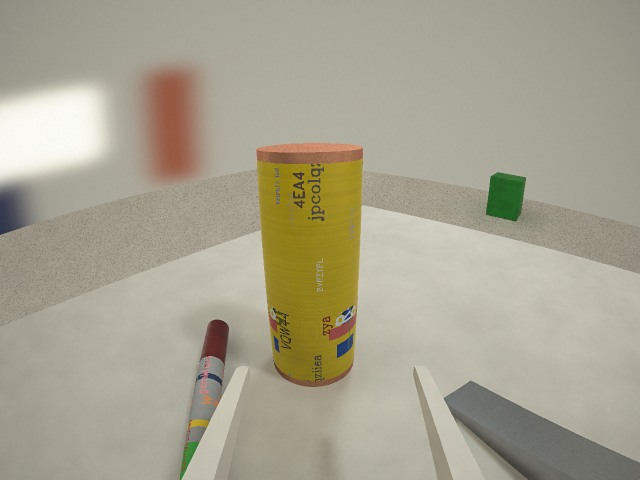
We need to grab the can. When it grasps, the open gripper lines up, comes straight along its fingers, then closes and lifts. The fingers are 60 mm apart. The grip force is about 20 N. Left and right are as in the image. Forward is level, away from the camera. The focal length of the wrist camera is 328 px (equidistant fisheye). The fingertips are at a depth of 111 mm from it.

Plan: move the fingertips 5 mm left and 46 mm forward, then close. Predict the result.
The fingers miss it, and close on air.

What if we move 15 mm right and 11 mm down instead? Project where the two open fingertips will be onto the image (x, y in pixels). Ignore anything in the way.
[292, 391] and [444, 385]

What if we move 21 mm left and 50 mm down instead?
[222, 440] and [350, 447]

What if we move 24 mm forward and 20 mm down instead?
[264, 365] and [395, 365]

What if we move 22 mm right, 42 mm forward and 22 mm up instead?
[310, 266] and [443, 265]
